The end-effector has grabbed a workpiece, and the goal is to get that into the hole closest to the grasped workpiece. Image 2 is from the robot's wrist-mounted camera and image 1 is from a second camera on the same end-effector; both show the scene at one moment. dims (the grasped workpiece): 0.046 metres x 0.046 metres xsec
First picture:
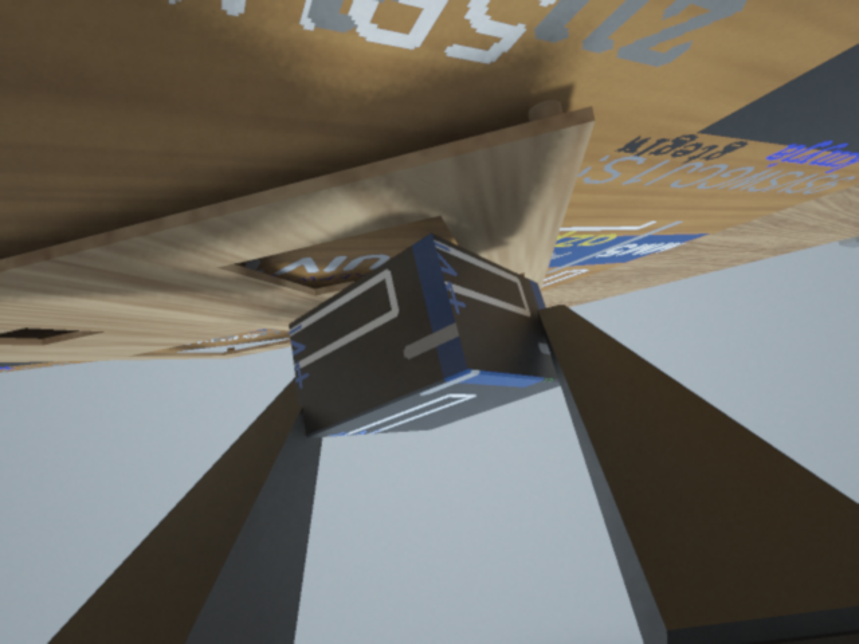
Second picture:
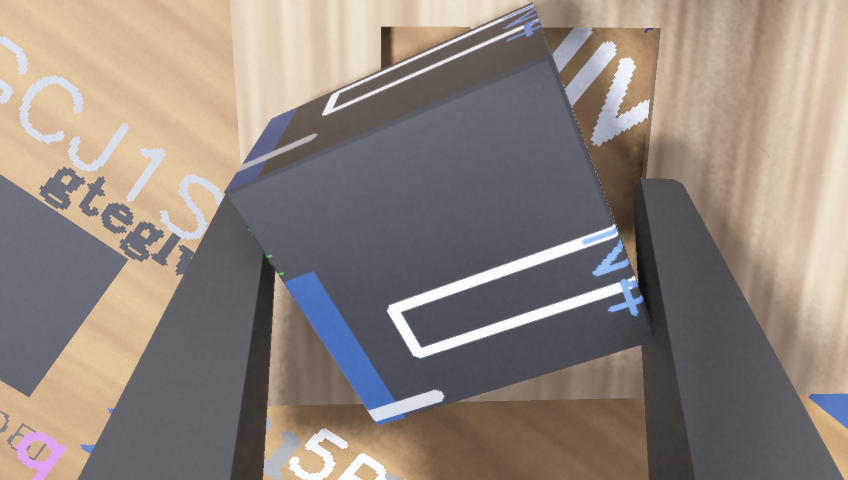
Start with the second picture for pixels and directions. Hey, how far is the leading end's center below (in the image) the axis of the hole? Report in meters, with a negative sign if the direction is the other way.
0.0002
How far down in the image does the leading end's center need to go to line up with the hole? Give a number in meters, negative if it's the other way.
-0.0002
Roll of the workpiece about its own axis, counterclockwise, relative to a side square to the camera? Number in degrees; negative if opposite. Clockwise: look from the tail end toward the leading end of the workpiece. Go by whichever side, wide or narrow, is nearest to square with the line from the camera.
25.7
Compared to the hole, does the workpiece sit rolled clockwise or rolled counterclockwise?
counterclockwise
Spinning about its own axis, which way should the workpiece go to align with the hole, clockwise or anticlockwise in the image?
It should go clockwise.
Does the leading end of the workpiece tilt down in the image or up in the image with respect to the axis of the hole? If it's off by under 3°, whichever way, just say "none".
up
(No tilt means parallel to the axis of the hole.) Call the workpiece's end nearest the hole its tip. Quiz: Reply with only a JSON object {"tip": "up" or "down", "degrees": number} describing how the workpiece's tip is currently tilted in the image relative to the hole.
{"tip": "up", "degrees": 13.3}
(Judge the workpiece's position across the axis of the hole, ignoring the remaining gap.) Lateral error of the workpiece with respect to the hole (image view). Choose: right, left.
Left
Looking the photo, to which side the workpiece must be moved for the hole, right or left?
Right
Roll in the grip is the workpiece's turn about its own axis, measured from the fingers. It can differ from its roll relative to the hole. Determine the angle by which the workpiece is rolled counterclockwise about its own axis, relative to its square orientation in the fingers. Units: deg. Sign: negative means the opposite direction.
25.4
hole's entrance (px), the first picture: (363, 265)
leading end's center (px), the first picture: (418, 300)
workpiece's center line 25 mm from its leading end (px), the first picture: (440, 395)
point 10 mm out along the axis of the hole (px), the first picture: (369, 302)
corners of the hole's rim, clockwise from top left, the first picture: (216, 267), (440, 215), (468, 263), (315, 295)
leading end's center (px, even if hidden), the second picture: (453, 182)
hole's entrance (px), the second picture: (516, 166)
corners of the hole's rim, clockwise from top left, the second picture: (380, 26), (660, 27), (635, 289), (383, 292)
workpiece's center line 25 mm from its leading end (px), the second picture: (450, 258)
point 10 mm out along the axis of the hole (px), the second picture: (525, 177)
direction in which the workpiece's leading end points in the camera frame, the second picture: [0.05, -0.51, 0.86]
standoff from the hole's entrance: 0.0122 m
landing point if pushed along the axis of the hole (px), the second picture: (447, 168)
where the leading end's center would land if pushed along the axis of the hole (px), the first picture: (410, 254)
